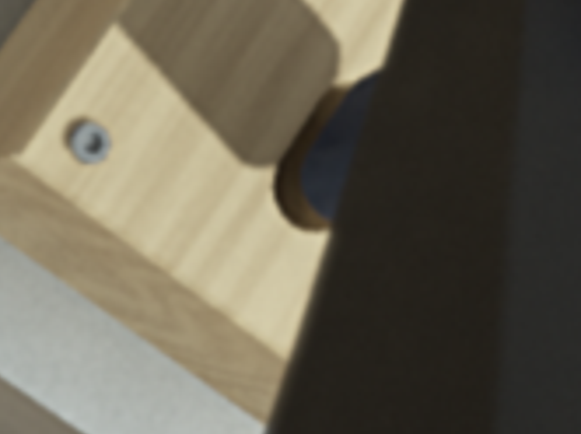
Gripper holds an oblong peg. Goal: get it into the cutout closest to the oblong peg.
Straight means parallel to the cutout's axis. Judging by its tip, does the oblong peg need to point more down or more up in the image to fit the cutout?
up

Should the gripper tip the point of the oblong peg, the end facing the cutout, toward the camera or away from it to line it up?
Toward the camera

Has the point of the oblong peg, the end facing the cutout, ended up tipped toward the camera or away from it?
Away from it

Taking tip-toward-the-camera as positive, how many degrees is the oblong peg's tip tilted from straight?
-8 degrees
